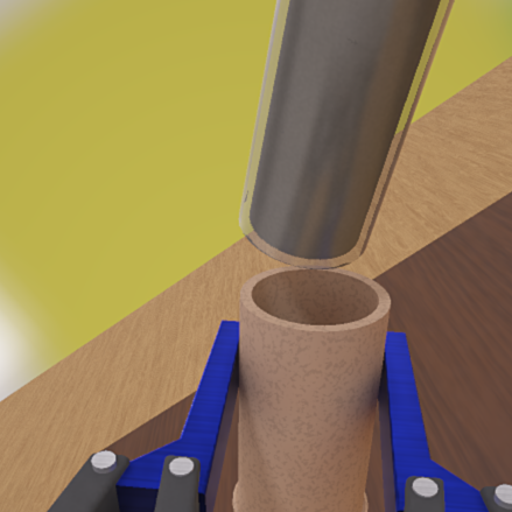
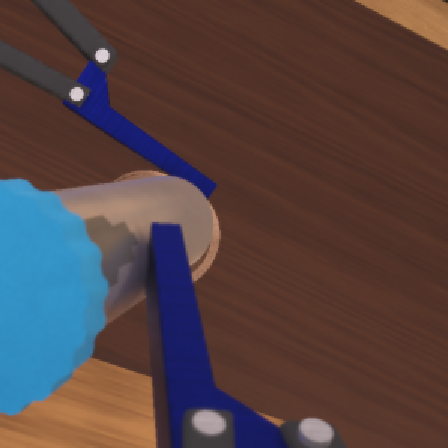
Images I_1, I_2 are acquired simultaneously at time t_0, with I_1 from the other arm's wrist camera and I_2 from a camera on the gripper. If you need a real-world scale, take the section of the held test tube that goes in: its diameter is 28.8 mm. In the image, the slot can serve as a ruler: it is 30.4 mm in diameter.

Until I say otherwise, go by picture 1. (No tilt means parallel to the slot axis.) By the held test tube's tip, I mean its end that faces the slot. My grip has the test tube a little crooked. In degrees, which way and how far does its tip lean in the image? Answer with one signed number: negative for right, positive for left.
10°
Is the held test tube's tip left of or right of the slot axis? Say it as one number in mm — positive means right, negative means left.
-3.7
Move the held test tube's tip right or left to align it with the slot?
right
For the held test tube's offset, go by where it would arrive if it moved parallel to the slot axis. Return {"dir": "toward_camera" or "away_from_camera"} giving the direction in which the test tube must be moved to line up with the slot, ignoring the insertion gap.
{"dir": "away_from_camera"}
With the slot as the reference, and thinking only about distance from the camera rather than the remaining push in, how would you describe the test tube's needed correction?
Further from the camera
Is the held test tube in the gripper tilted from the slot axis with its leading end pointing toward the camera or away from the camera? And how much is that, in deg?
away, 15 deg
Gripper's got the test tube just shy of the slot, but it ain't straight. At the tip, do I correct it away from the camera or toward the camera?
Toward
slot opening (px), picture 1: (314, 295)
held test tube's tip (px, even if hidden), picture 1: (302, 230)
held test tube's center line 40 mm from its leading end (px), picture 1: (351, 47)
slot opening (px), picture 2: (163, 236)
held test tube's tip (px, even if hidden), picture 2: (165, 223)
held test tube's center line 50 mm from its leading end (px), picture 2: (123, 240)
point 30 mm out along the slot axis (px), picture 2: (175, 246)
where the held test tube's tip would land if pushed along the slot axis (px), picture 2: (158, 219)
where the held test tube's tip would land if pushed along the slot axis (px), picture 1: (298, 302)
